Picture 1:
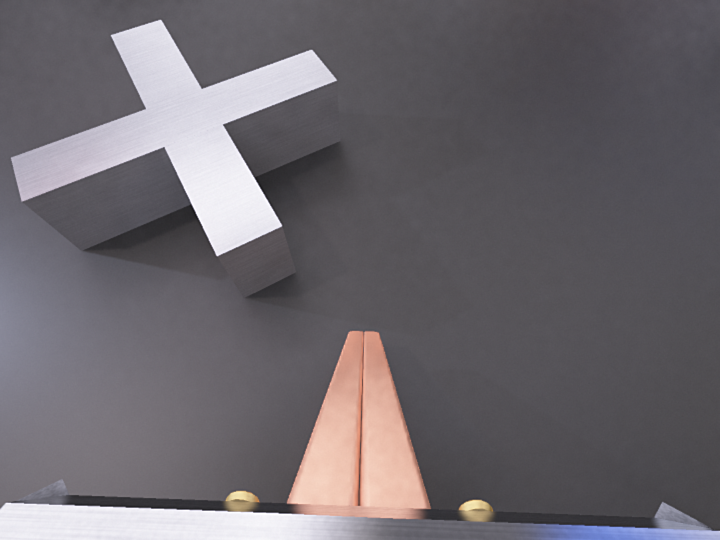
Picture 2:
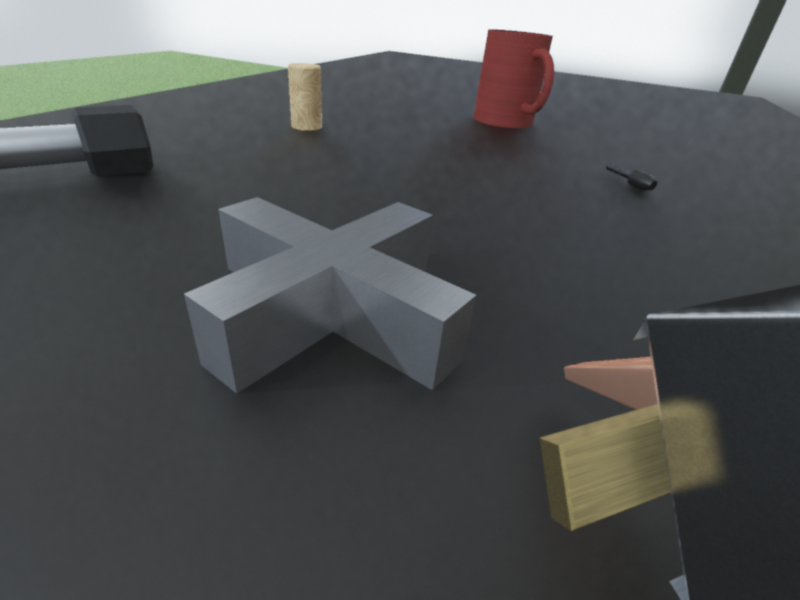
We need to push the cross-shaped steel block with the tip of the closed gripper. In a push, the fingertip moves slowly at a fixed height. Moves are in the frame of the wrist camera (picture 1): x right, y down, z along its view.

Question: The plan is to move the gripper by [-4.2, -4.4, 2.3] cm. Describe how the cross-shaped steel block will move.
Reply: It slides along with almost no turn.
